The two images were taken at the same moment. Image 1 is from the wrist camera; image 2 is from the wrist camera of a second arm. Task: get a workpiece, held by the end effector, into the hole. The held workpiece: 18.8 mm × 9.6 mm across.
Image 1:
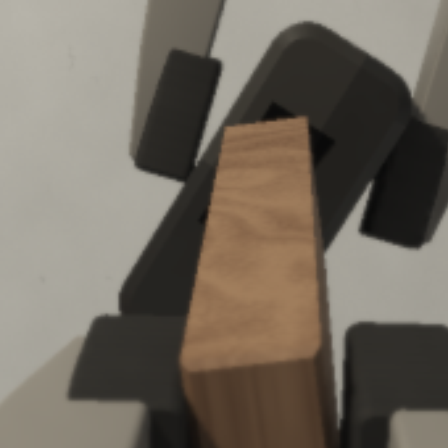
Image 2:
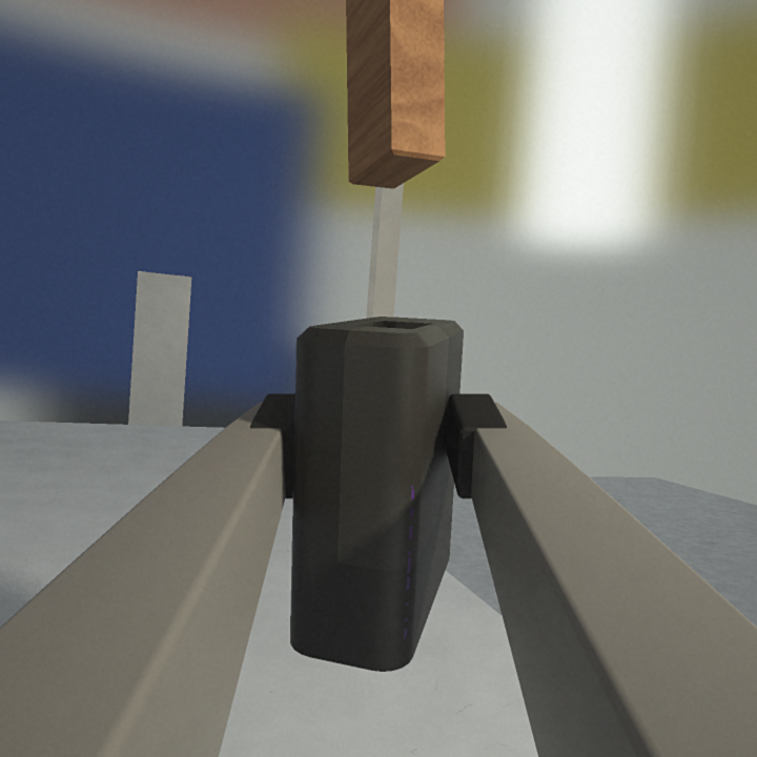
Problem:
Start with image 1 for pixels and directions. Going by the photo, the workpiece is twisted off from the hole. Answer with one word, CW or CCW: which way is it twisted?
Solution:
CCW
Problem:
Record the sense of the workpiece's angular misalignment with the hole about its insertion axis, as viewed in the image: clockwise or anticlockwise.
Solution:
anticlockwise
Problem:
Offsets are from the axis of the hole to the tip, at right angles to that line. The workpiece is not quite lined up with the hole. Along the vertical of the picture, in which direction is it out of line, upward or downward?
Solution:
Upward
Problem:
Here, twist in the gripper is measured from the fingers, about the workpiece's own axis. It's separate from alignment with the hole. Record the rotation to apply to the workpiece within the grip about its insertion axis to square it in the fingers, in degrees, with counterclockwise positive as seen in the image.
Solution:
-9°
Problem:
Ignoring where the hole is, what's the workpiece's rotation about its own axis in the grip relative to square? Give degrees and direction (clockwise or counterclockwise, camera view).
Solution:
9° counterclockwise
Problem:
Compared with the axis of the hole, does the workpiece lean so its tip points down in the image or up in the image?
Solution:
up
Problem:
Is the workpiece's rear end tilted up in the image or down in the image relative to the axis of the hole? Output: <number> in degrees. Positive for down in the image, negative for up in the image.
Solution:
7
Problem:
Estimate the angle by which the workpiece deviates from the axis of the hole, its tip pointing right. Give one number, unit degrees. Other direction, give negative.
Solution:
-1
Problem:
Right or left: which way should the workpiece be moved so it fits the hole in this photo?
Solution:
left
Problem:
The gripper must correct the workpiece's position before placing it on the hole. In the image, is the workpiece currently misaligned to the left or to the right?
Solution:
To the right
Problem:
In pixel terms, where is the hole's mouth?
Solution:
(266, 181)
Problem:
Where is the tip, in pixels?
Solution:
(276, 197)
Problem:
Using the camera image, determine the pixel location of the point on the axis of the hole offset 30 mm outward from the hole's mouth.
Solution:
(258, 208)
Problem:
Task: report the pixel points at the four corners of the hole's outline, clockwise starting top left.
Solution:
(272, 100), (336, 141), (260, 260), (197, 221)
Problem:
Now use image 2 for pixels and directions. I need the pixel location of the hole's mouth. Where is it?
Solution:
(396, 324)
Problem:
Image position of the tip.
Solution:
(393, 173)
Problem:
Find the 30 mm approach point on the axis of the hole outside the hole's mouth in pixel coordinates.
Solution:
(404, 153)
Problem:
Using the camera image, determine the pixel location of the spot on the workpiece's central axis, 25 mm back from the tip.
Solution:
(392, 27)
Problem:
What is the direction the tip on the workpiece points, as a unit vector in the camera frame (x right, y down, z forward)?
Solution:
[0.01, 1.00, 0.03]
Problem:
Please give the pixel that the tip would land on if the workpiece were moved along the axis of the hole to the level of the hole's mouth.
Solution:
(387, 324)
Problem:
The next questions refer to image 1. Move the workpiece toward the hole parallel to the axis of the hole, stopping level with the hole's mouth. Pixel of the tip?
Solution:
(281, 175)
